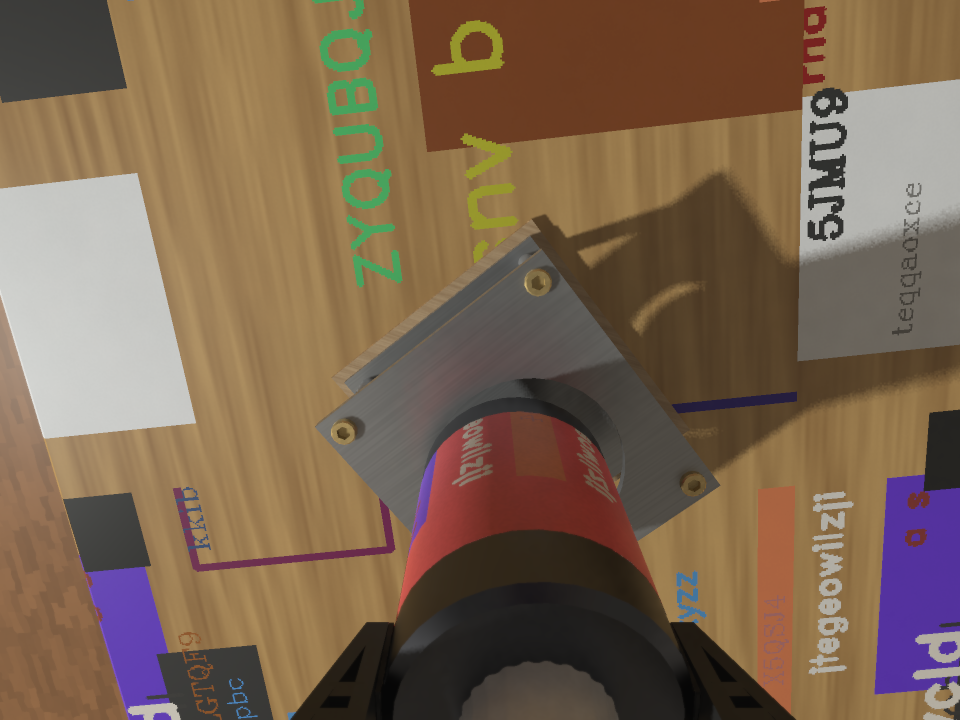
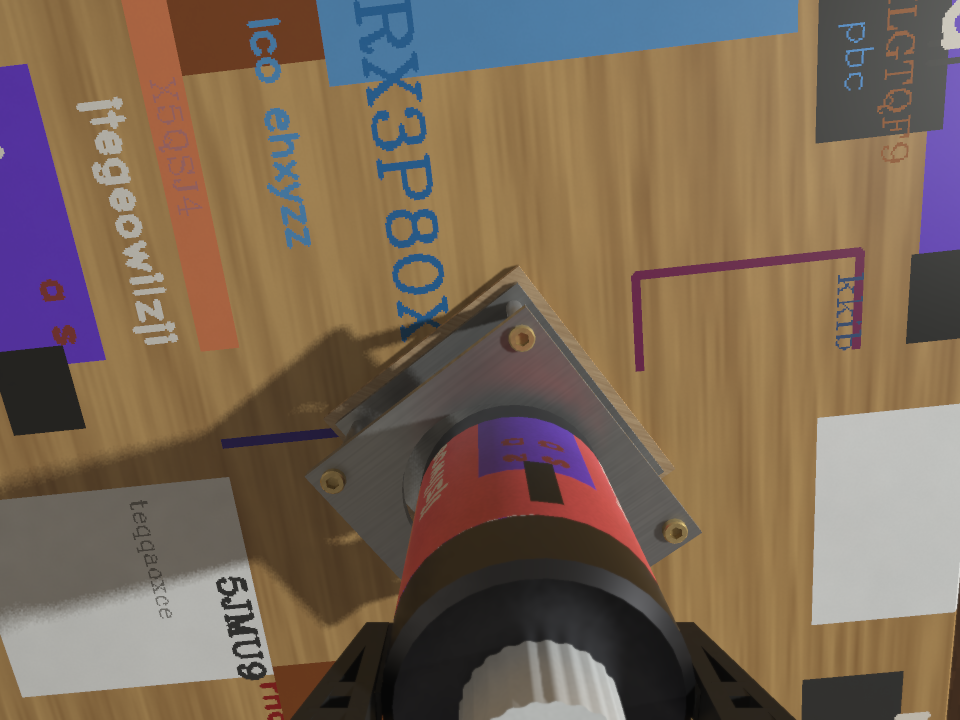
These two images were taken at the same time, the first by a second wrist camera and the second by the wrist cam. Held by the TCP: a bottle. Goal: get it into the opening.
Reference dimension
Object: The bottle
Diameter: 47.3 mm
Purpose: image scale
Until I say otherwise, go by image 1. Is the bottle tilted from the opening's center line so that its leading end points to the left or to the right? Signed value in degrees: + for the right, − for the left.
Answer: 1

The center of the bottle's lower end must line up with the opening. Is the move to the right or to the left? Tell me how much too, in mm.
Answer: right, 4 mm

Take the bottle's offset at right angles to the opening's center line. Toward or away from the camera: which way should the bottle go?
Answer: Toward the camera

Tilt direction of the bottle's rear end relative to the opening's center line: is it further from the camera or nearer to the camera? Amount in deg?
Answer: further, 2°

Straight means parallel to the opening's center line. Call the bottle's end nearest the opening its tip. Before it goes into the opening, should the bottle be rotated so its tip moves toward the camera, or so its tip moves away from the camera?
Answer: It should be rotated so its tip moves away from the camera.
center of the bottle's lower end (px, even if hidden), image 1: (514, 479)
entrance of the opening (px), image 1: (529, 469)
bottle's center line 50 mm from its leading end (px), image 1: (526, 603)
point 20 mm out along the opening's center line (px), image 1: (535, 505)
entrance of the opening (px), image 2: (496, 492)
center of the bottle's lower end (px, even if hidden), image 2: (512, 489)
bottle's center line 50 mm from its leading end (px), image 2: (525, 600)
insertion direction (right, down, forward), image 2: [0.00, -0.26, 0.96]
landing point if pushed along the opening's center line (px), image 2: (511, 485)
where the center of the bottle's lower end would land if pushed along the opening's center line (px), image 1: (514, 476)

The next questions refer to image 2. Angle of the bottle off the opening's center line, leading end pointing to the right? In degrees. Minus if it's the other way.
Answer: 0
